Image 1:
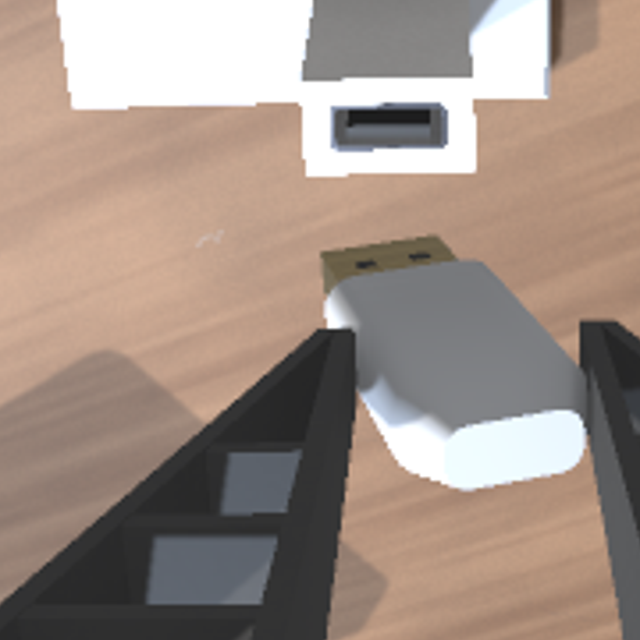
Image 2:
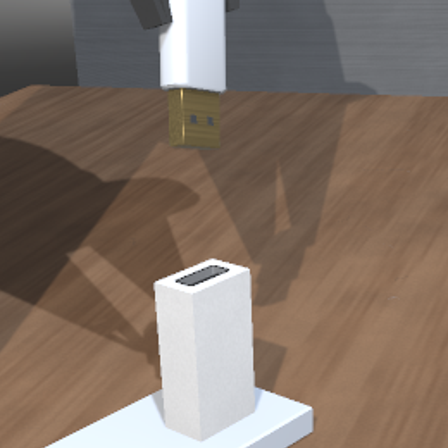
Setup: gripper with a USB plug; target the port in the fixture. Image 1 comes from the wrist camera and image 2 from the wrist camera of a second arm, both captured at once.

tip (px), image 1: (381, 263)
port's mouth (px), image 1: (388, 127)
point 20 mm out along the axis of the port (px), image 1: (383, 213)
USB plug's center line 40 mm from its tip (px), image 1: (500, 430)
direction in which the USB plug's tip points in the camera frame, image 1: [-0.18, -0.34, 0.92]
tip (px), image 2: (195, 147)
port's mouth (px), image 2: (202, 275)
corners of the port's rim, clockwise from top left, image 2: (176, 281), (212, 265), (228, 270), (191, 285)
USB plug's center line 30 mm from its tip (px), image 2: (192, 5)
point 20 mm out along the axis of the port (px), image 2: (197, 191)
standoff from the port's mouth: 29.9 mm
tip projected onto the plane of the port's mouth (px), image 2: (202, 275)
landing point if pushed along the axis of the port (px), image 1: (388, 127)
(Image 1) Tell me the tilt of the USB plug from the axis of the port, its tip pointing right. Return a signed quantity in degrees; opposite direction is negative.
-14.3
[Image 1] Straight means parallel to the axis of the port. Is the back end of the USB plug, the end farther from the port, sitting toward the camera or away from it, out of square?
Toward the camera
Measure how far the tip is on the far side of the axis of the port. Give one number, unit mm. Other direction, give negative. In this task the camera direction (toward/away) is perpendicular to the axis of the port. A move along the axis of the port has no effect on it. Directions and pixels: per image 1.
0.0
